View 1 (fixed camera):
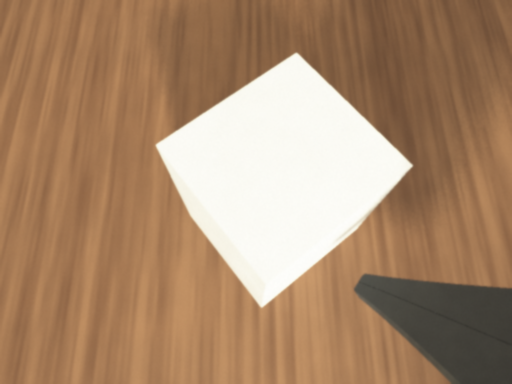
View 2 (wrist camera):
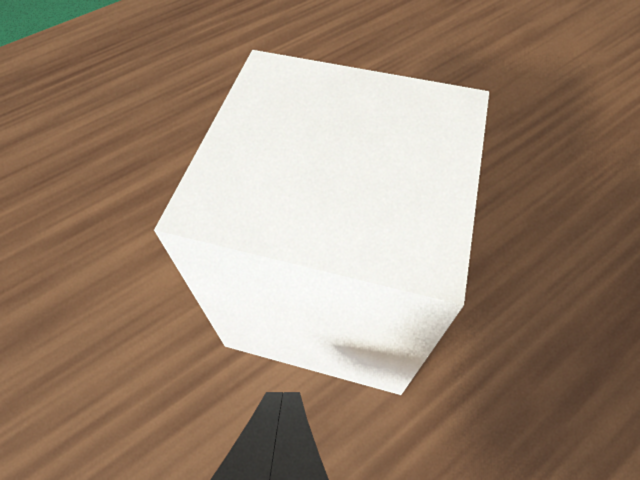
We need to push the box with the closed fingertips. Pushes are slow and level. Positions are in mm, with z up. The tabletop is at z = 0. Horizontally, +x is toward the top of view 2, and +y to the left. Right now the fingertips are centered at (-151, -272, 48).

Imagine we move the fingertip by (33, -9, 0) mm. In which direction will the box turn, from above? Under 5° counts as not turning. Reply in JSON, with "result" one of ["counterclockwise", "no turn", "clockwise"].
{"result": "no turn"}

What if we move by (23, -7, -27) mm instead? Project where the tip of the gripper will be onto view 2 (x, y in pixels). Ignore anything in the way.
(314, 342)

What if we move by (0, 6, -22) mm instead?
(269, 413)

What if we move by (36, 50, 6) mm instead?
(113, 265)

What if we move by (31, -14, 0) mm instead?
(337, 287)

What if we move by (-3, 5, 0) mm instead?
(265, 409)

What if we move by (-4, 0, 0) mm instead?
(283, 415)

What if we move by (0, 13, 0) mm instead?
(234, 398)
